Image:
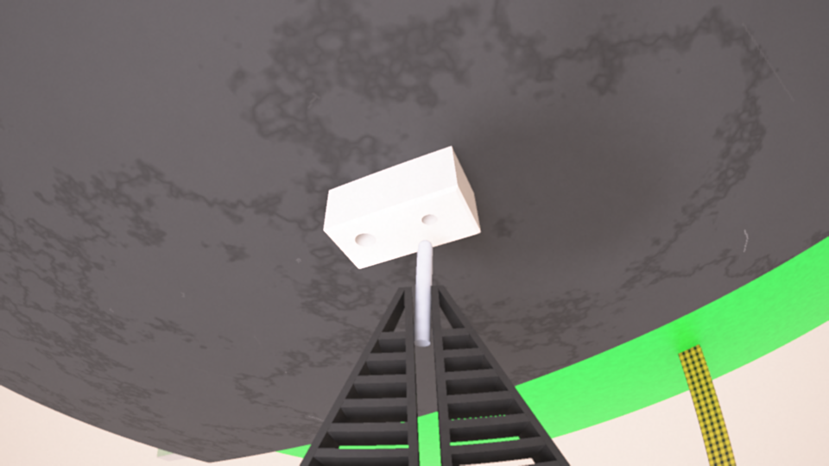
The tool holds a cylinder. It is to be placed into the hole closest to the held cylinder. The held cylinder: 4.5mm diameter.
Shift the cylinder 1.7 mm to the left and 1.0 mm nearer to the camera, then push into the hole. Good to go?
No. That move goes the wrong way. Tilt the cylinder's tail end 5° to the right, pivoting on its tip. Move the cylinder 1.7 mm to the right and 1.0 mm nearer to the camera. Then slide it straight in.
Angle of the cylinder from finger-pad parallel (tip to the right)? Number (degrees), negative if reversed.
4
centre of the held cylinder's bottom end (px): (425, 241)
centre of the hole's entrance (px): (429, 219)
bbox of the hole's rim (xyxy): [421, 214, 437, 225]
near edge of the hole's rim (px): (429, 214)
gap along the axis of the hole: 7.9 mm
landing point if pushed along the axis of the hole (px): (424, 222)
